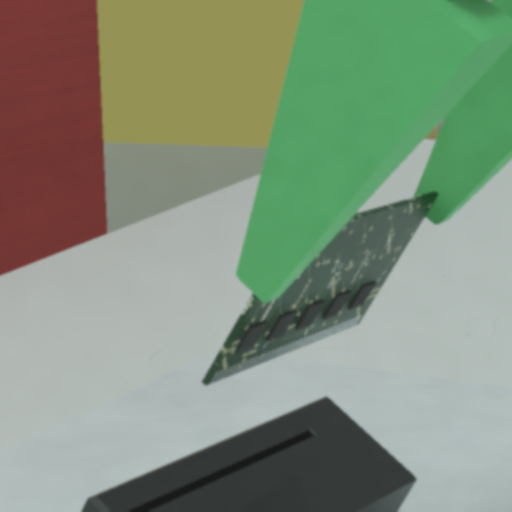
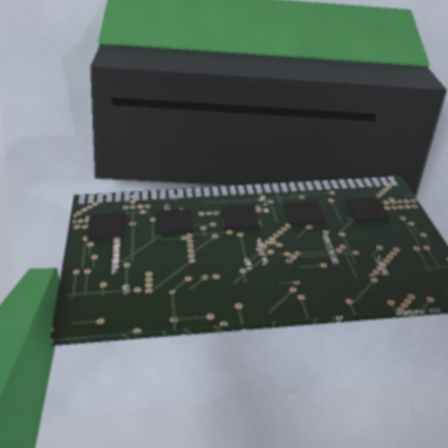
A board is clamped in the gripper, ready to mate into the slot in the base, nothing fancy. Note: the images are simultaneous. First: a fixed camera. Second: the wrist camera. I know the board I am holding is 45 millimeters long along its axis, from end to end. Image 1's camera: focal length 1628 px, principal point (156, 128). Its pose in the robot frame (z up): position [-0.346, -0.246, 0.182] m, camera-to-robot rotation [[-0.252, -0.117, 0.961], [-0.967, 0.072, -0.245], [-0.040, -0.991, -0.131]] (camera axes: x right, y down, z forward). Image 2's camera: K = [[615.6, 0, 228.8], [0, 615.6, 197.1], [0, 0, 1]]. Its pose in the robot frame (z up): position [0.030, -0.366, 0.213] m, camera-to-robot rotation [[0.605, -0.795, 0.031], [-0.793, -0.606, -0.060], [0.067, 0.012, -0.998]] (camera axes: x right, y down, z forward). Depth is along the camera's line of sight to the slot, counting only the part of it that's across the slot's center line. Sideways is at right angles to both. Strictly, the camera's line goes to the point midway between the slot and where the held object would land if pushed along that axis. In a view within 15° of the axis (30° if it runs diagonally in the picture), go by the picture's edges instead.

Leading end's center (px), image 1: (285, 351)
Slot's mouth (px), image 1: (227, 469)
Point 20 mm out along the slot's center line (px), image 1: (256, 415)
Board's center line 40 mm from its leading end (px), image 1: (360, 227)
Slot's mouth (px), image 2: (245, 110)
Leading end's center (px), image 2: (242, 187)
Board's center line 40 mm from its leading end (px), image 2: (272, 305)
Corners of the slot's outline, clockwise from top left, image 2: (115, 98), (373, 114), (371, 122), (115, 106)
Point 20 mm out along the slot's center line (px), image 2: (249, 141)
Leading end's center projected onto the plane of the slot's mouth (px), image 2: (235, 110)
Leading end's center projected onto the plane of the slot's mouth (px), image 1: (220, 473)

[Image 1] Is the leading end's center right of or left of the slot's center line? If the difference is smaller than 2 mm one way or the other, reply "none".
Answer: none

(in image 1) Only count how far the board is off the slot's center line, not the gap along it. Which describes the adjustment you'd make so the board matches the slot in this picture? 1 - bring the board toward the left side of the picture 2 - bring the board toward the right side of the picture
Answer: 2

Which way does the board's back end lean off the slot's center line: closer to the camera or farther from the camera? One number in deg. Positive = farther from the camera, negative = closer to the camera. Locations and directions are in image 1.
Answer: 5

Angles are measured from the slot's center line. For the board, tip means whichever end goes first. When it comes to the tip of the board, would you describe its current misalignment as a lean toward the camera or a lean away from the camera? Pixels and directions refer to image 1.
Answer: Toward

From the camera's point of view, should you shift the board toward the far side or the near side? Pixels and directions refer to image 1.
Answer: The far side

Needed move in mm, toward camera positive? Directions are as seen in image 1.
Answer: -3 mm

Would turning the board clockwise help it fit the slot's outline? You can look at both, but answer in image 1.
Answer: Yes.

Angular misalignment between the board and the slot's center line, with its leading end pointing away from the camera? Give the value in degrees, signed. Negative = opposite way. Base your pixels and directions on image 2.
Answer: -1
